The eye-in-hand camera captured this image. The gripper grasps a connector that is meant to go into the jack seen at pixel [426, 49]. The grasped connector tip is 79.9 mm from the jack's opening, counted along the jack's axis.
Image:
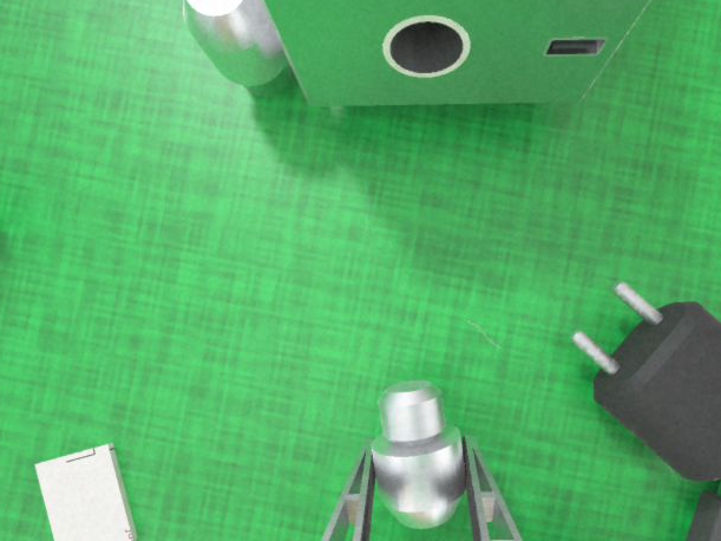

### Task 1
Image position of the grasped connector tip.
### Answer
(408, 386)
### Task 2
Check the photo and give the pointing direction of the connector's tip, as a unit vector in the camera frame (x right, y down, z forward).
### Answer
[-0.13, -0.99, -0.11]
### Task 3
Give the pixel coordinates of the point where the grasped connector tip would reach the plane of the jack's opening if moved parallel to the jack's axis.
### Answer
(403, 83)
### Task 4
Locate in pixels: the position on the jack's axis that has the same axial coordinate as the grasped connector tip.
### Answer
(432, 392)
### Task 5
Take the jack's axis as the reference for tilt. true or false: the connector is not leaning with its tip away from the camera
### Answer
true
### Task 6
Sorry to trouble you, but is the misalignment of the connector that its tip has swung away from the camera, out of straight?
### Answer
No
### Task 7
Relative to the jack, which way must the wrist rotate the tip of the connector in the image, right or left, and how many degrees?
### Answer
Right, 7 degrees
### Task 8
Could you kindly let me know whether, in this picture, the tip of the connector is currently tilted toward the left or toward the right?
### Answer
The tip is tilted toward the left.
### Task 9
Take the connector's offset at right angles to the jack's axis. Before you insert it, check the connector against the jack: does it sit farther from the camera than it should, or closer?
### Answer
Farther
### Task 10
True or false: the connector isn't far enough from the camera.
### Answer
False
